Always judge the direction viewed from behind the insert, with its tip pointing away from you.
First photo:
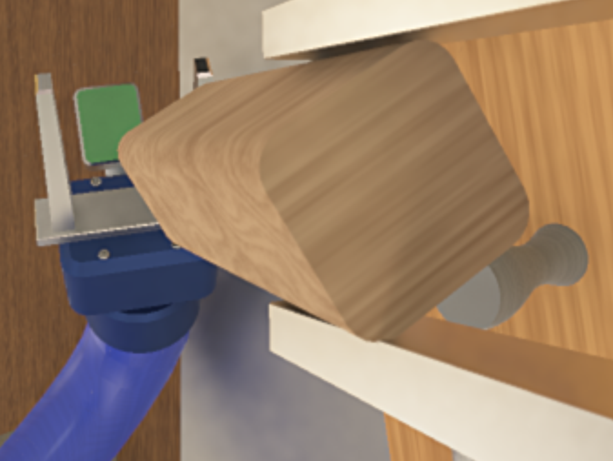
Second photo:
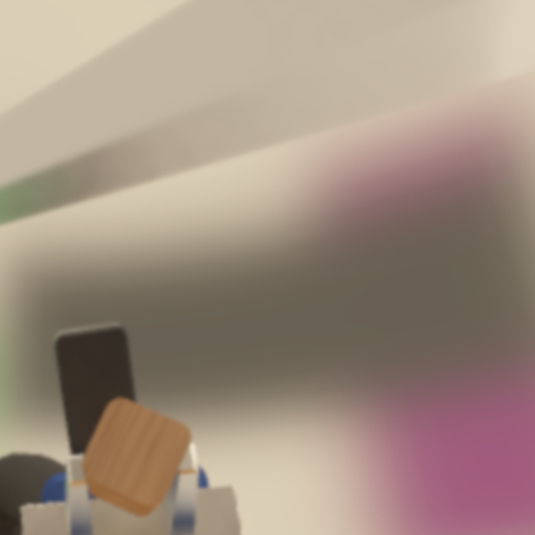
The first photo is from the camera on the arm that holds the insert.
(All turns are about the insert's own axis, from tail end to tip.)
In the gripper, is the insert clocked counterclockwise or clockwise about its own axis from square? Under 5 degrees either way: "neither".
Counterclockwise
